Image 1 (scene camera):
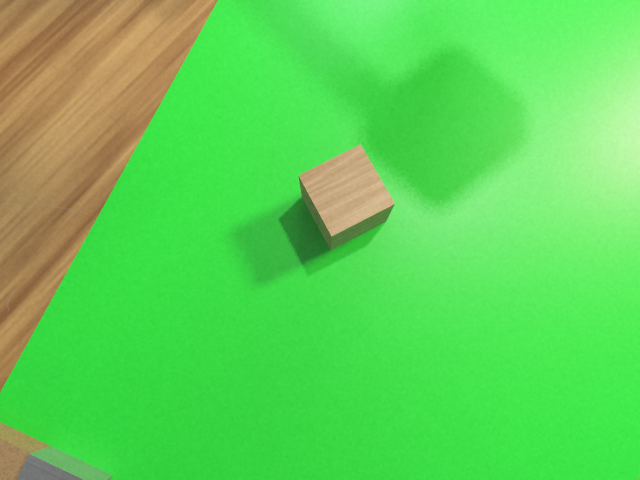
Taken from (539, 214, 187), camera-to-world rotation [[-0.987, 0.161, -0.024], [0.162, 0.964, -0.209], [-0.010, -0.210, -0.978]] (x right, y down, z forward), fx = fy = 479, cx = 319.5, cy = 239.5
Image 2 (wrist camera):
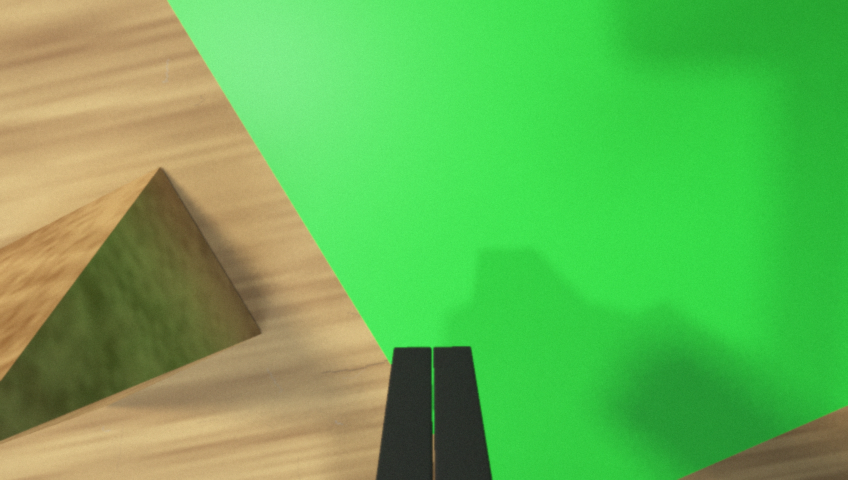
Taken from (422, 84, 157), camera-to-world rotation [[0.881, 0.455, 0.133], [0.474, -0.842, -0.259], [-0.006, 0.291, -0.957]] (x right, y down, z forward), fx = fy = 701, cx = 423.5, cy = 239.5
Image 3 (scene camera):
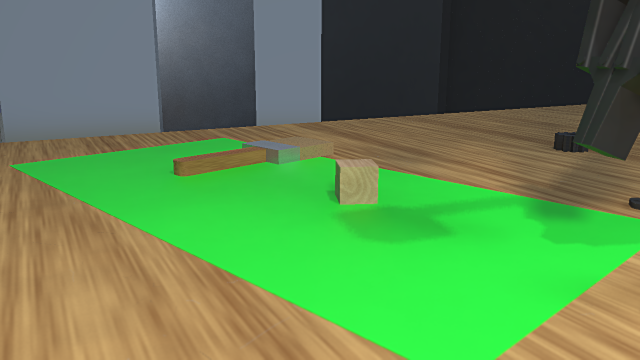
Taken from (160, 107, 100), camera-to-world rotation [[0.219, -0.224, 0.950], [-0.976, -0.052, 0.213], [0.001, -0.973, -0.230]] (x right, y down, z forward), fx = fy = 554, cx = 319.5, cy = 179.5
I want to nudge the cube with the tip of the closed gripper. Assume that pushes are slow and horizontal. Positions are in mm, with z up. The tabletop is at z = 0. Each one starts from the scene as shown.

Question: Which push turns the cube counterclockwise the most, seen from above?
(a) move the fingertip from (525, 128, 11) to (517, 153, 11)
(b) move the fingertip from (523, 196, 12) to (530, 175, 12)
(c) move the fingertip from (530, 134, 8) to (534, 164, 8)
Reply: (c)

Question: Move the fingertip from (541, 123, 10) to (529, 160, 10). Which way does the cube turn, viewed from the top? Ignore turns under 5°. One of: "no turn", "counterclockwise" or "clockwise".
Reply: counterclockwise

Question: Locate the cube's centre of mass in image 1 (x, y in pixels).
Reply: (344, 199)

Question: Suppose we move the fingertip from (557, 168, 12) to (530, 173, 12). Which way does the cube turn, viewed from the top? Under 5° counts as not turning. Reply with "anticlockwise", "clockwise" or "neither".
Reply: anticlockwise

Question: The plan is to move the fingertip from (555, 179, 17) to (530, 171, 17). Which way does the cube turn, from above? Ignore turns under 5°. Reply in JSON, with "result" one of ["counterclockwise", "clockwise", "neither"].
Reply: {"result": "counterclockwise"}
